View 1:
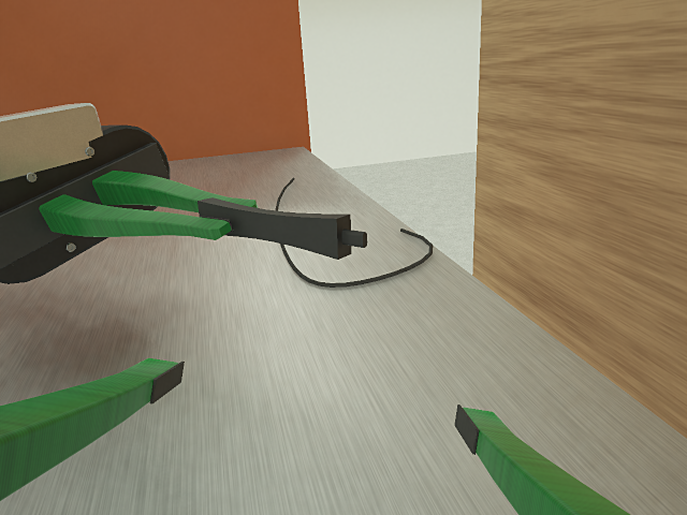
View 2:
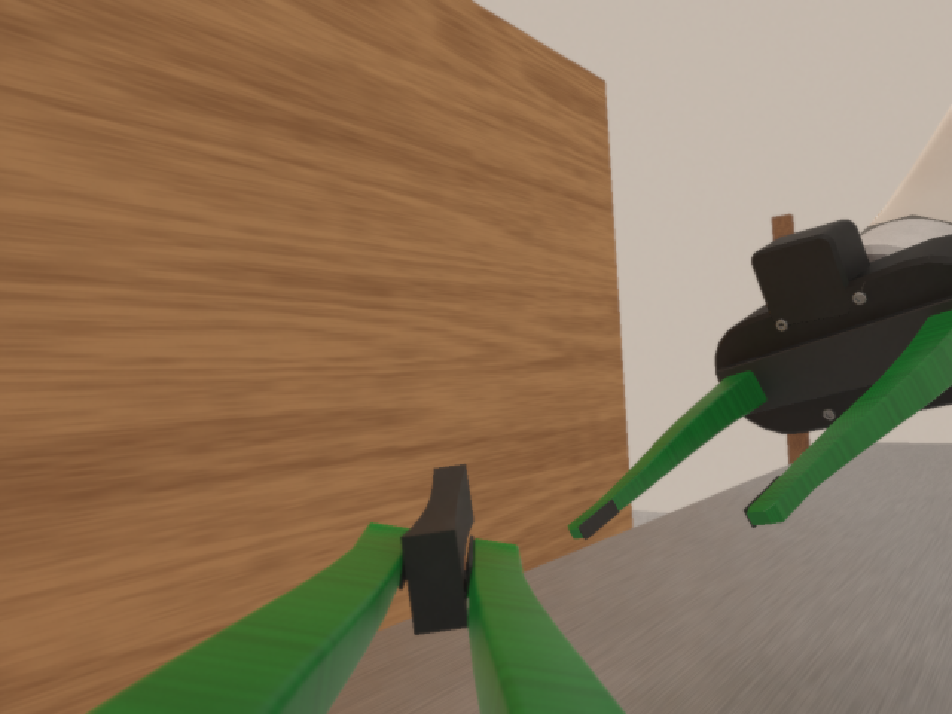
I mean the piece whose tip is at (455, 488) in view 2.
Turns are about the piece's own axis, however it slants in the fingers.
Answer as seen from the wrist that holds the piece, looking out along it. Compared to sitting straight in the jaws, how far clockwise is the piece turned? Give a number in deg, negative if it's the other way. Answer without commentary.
-17
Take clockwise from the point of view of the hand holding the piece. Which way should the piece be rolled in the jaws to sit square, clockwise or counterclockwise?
clockwise
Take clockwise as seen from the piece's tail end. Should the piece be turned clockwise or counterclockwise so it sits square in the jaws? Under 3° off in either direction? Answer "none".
clockwise
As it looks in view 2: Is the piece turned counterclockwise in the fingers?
yes
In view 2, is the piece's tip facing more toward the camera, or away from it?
away
